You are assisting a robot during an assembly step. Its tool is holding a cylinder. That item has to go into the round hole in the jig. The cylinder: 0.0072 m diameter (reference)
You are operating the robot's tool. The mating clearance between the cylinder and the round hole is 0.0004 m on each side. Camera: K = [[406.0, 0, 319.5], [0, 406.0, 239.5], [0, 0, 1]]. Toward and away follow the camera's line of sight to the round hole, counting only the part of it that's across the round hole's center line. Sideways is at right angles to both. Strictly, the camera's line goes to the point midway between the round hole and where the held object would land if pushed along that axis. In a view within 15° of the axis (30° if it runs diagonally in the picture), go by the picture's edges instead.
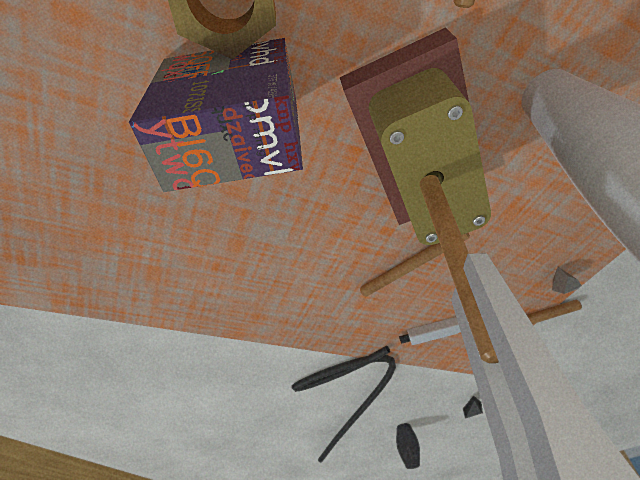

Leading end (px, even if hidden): [428, 180]
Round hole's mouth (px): [433, 179]
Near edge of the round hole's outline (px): [429, 172]
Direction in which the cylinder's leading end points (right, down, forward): [-0.07, -0.75, 0.66]
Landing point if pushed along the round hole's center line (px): [427, 180]
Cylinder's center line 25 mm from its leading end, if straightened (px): [449, 223]

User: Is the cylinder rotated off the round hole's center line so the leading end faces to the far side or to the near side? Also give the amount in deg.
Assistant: Near side, 4.4 degrees

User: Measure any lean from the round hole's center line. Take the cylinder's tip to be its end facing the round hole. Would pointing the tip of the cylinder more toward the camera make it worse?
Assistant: Yes

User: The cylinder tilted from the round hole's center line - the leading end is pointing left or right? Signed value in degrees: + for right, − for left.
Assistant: 3.4
